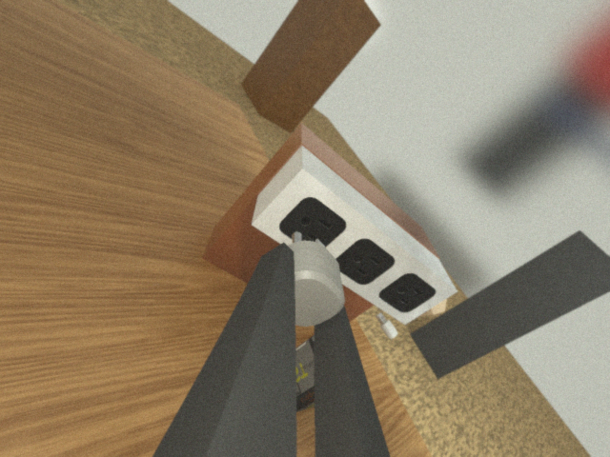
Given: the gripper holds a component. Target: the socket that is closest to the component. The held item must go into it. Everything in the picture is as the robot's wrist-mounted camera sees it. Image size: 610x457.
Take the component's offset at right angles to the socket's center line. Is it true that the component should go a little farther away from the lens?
Yes
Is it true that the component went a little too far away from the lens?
No
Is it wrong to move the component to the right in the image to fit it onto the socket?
No
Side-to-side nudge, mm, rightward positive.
5.3 mm
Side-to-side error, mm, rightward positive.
-5.3 mm
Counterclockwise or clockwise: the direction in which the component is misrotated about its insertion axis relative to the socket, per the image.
clockwise
